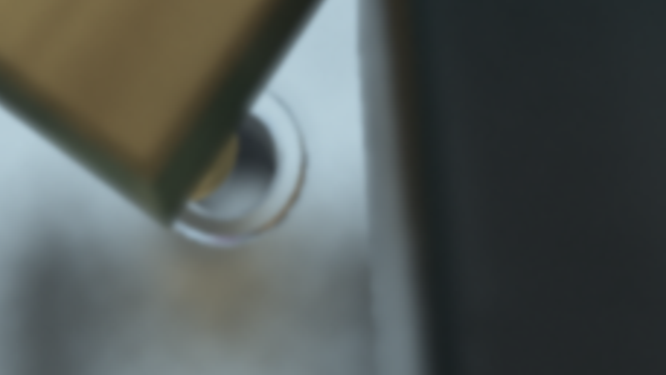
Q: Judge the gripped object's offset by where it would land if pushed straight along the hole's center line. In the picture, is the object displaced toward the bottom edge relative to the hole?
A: Yes

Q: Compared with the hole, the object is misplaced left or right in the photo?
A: Left

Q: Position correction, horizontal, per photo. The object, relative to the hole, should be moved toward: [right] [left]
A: Right
